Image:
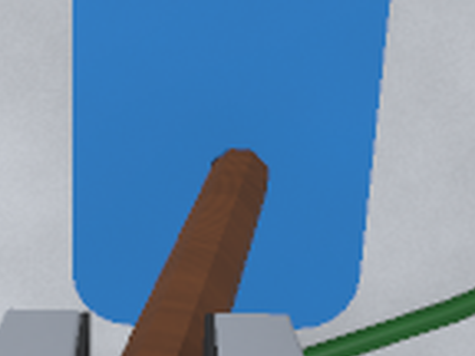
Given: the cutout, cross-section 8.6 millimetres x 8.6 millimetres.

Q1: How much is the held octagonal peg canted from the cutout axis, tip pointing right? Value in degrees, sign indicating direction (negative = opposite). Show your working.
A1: Tip at (240, 175)
30 mm back along its center line: (203, 271)
If it were straight, that would be at (264, 278)
The difference has a component of 58.2 px left
At about 8.67 px/mm, that's 58.2 / 8.67 = 6.7 mm
Its rear end leans asin(6.7 / 30) = 13° that way, so its tip points right
Answer: 13
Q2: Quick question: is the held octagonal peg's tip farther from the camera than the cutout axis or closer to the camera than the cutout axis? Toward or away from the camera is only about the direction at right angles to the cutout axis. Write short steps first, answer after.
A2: Tip at (240, 175), cutout at (237, 173)
Gap along the axis ≈ 7.9 mm
Pushed straight in, it lands at (236, 155)
Its miss has a component of 17.5 px closer to the camera
Scale that way ≈ 5.84 px/mm
Offset = 17.5 / 5.84 = 3.0 mm
Answer: Closer
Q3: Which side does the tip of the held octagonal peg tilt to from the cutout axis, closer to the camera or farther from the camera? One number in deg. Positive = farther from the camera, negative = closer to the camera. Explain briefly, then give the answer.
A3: Tip at (240, 175)
30 mm back along its center line: (203, 271)
If it were straight, that would be at (264, 278)
The difference has a component of 15.6 px closer to the camera
At about 7.75 px/mm, that's 15.6 / 7.75 = 2.0 mm
Its rear end leans asin(2.0 / 30) = 4° that way, so its tip points farther from the camera
Answer: 4
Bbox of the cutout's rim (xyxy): [209, 148, 264, 198]
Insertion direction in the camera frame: [-0.01, -0.27, 0.96]
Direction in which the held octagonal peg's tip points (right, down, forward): [0.22, -0.25, 0.94]
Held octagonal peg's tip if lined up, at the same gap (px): (241, 194)
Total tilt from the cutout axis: 14°
